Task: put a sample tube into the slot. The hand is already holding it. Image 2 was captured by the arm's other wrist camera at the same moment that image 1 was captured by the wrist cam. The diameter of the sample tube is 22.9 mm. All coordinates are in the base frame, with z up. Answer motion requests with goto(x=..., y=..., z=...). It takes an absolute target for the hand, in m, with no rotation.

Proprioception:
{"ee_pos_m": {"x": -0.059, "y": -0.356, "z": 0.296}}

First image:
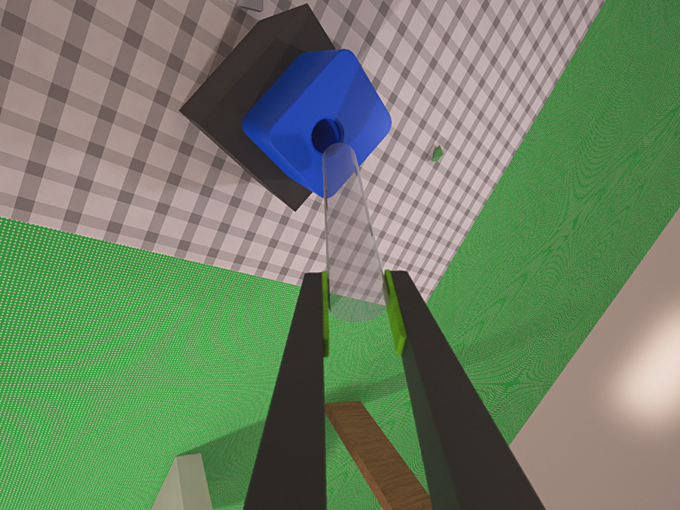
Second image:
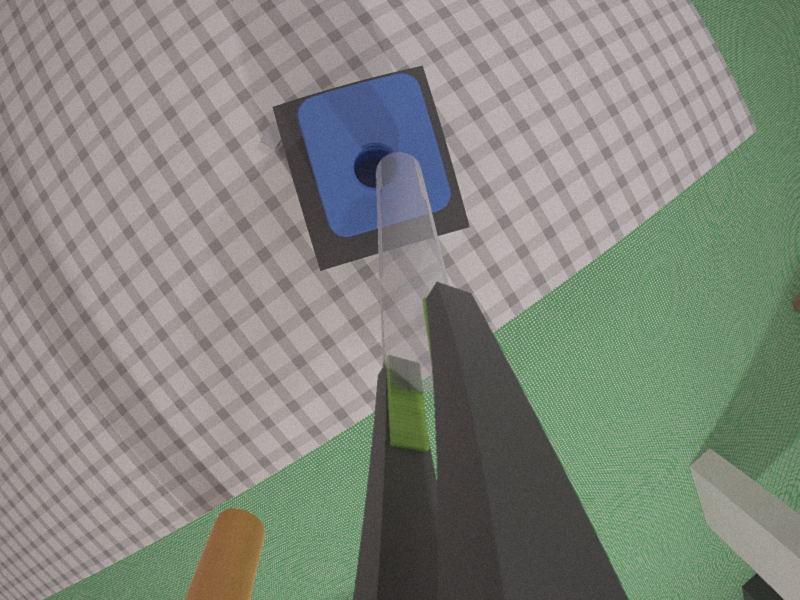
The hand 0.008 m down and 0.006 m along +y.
goto(x=-0.059, y=-0.350, z=0.288)
